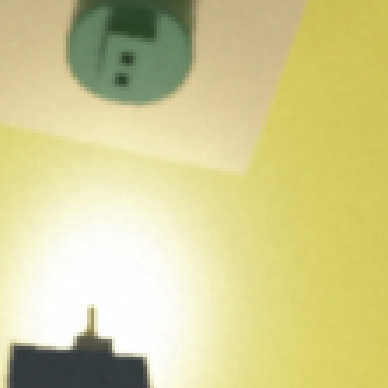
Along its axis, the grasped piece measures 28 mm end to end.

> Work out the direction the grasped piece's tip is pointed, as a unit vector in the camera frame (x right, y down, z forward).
[0.05, -0.62, 0.78]
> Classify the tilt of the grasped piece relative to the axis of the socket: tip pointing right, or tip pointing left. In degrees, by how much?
Unclear from this view: probably between 29° left and 0°. I'd look again from closer, or from another side.
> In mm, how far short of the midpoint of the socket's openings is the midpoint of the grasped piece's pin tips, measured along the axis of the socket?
75.9 mm
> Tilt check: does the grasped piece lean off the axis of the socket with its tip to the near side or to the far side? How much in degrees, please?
Can't tell exactly from this view: somewhere between 26° to the near side and 7° to the far side. A closer look or another angle would help.
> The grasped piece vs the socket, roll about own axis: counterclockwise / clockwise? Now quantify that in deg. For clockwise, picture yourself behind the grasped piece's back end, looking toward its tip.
Unclear from this view: probably between 8° clockwise and 22° counterclockwise. A closer look or another angle would help.
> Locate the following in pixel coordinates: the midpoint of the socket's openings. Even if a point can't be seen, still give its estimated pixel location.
(124, 69)
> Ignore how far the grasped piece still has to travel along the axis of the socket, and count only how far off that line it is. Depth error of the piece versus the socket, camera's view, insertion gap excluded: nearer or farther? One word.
farther
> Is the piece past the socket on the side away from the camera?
Yes
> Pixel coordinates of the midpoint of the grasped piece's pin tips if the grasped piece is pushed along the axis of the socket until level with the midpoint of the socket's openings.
(120, 81)
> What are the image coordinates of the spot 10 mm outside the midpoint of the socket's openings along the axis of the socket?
(121, 92)
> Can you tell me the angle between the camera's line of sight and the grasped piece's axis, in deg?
45°
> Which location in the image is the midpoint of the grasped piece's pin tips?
(88, 318)
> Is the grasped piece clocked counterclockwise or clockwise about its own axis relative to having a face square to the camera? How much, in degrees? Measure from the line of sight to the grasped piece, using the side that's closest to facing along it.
Hard to tell from this view: somewhere between 27° clockwise and 3° counterclockwise. A closer look or another angle would help.
